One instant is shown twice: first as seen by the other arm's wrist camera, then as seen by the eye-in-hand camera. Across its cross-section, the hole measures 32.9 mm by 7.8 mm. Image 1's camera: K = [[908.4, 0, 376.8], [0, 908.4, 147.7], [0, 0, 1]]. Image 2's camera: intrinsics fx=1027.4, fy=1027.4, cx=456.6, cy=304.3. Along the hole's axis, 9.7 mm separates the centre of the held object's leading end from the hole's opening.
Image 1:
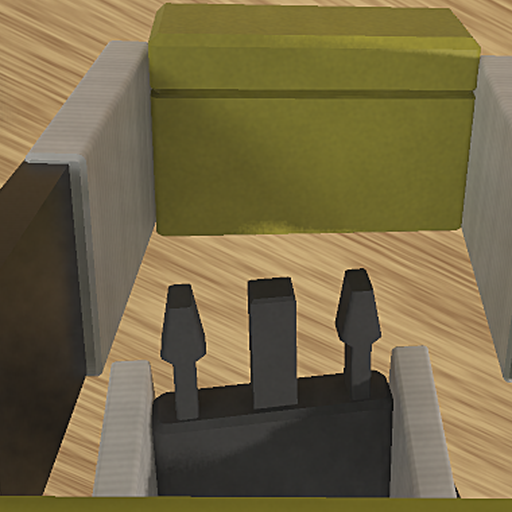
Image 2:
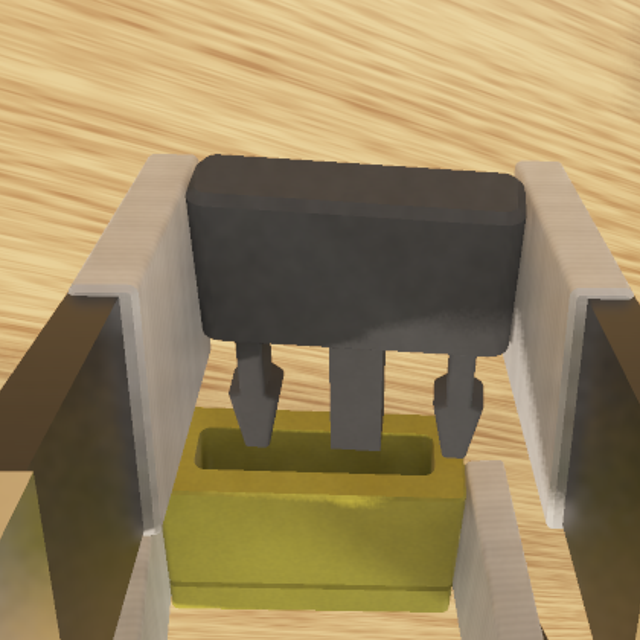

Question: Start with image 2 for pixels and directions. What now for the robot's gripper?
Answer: Twist the held object 4° anticlockwise, as seen from its tail end. Move the held object 5.4 mm to the left and 5.7 mm away from the viewer. Then slide it straight in.
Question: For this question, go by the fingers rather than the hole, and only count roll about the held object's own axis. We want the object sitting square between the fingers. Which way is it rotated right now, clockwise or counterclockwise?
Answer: Right now it's rotated clockwise, by 5°.
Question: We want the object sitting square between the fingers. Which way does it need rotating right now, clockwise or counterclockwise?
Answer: It needs rotating counterclockwise, by 5°.
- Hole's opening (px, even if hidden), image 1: (309, 206)
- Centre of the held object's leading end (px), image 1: (271, 287)
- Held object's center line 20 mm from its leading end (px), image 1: (274, 403)
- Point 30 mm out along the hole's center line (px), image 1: (303, 377)
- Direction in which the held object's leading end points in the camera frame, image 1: [0.02, -0.92, -0.39]
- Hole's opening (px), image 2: (316, 451)
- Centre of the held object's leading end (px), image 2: (357, 434)
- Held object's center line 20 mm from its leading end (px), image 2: (358, 319)
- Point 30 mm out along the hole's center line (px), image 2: (319, 283)
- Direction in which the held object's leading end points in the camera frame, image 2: [-0.07, 0.75, 0.65]
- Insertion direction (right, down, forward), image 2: [-0.10, 0.77, 0.63]
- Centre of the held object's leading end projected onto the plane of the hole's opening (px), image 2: (355, 483)
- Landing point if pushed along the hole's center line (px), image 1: (271, 226)
